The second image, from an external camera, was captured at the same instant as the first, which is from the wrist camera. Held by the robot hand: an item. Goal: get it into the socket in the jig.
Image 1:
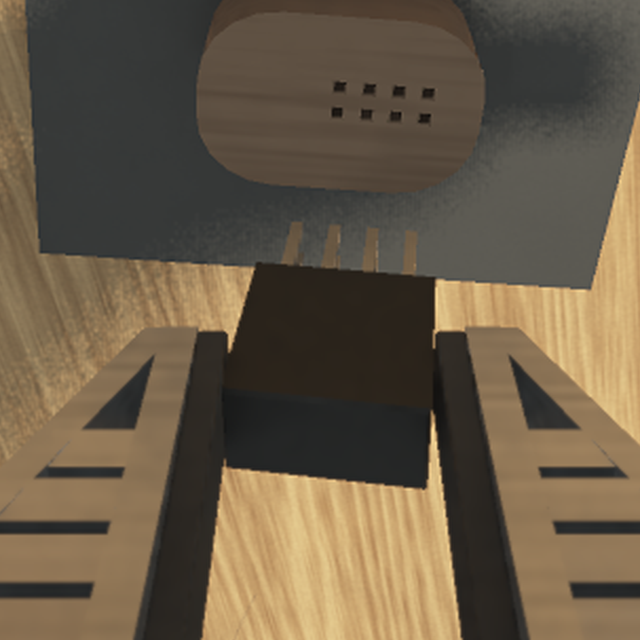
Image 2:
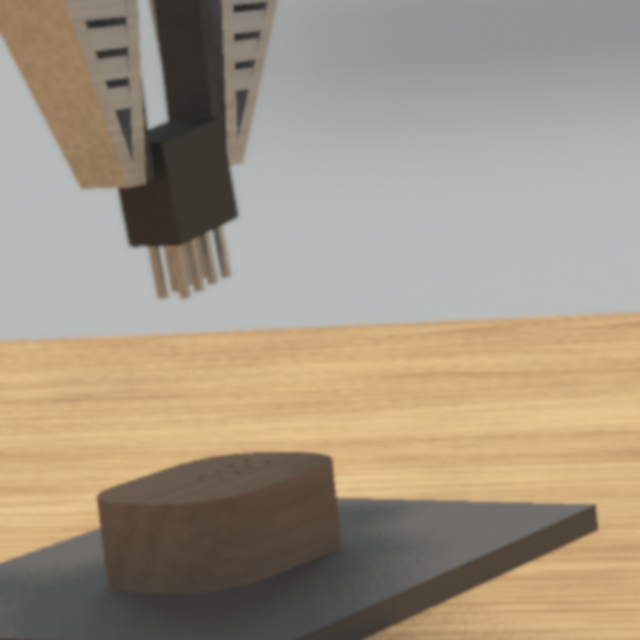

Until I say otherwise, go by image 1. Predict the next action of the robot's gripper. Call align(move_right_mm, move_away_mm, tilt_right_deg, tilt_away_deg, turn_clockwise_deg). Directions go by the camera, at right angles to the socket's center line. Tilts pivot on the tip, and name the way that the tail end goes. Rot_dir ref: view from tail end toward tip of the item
align(4.0, 0.4, 7, 1, 5)
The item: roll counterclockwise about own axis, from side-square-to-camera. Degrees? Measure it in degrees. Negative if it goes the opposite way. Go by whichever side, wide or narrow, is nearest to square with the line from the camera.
6
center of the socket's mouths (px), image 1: [382, 103]
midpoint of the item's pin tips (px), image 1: [353, 246]
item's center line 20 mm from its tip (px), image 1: [326, 427]
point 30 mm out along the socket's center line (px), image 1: [400, 279]
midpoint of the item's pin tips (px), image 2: [195, 287]
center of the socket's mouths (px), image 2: [233, 469]
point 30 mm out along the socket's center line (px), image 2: [208, 251]
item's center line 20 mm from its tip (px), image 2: [167, 140]
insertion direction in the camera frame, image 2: [0.07, 0.97, 0.21]
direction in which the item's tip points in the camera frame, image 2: [0.12, 0.94, 0.32]
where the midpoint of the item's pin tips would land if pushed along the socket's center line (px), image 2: [217, 475]
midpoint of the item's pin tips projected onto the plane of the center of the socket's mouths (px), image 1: [349, 102]
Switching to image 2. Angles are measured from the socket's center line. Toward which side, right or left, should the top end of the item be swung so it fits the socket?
right
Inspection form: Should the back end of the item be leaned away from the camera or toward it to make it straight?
The back end should be leaned 6° away from the camera.
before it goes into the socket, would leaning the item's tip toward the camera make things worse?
no
